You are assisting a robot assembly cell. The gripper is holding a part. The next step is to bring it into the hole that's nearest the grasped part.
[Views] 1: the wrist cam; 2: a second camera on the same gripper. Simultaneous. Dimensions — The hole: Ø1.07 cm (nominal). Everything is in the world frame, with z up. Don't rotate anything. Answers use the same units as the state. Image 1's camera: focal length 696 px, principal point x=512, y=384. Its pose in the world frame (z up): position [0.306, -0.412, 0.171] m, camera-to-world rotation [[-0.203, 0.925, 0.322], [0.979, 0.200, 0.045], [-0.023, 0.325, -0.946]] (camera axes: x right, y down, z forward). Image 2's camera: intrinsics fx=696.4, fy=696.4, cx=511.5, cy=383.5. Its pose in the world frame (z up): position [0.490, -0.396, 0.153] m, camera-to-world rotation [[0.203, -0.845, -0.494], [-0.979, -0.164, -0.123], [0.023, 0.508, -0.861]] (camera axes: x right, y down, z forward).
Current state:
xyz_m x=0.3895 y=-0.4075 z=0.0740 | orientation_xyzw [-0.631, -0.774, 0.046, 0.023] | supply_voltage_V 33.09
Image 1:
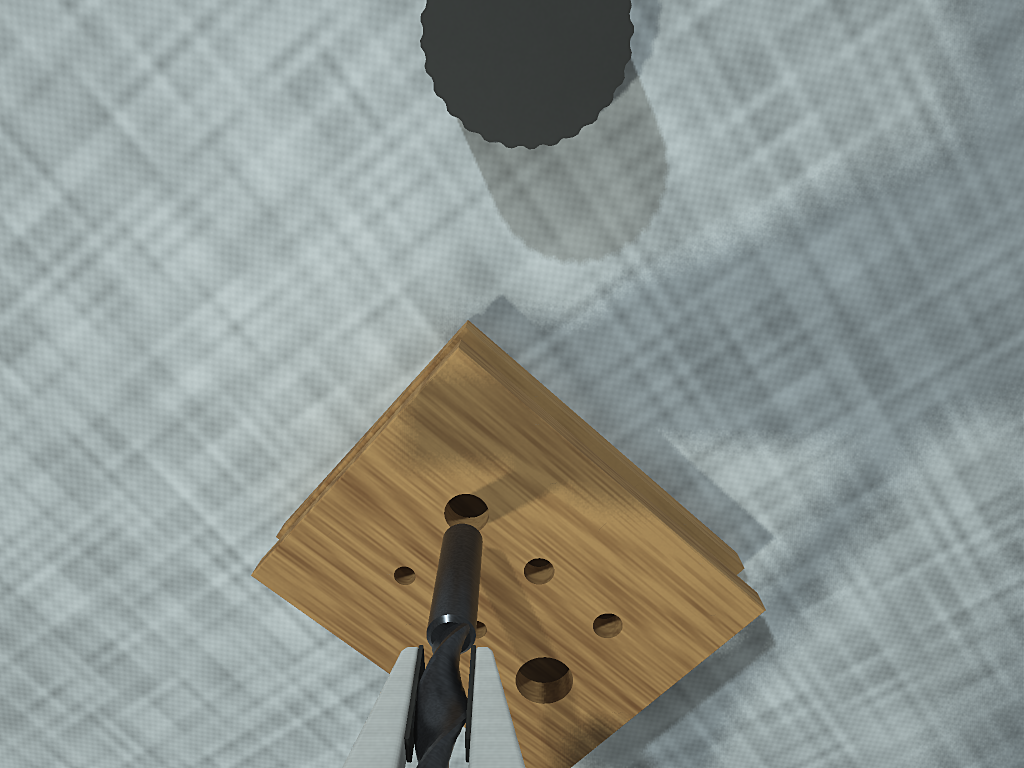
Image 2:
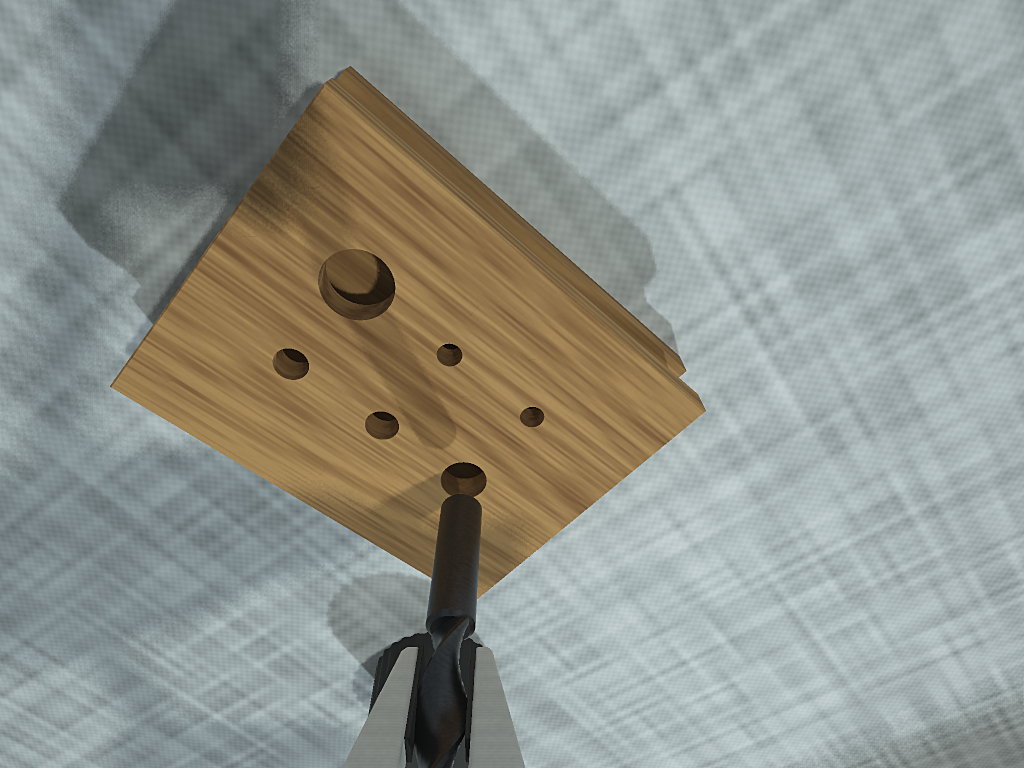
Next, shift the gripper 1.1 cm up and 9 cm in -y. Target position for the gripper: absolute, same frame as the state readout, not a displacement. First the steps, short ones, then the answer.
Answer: Now at x=0.3895 y=-0.4075 z=0.0740
Move by x=0.0000 y=-0.0900 z=0.0110
x: 0.3895 + 0.0000 = 0.3895
y: -0.4075 - 0.0900 = -0.4975
z: 0.0740 + 0.0110 = 0.0850
Answer: x=0.3895 y=-0.4975 z=0.0850

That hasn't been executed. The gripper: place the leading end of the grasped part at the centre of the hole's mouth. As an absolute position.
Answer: x=0.3889 y=-0.4076 z=0.0640
